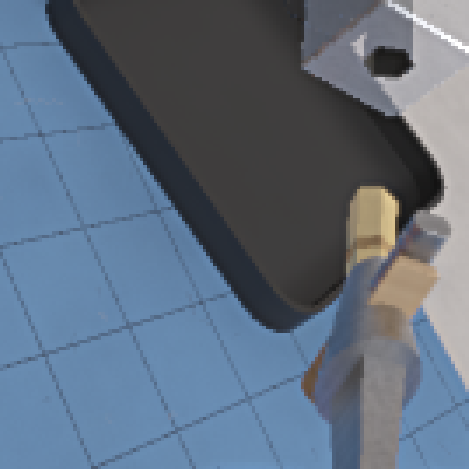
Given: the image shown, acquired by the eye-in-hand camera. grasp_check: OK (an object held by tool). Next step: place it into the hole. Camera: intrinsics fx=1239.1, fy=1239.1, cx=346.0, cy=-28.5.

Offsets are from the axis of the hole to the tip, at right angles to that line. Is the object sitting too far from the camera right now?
Yes
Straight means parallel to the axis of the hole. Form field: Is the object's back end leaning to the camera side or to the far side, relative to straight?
The back end leans 12° to the camera side.
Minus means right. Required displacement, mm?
-1 mm
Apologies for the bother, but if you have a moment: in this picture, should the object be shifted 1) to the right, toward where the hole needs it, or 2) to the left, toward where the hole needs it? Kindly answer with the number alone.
1
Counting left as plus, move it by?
-1 mm
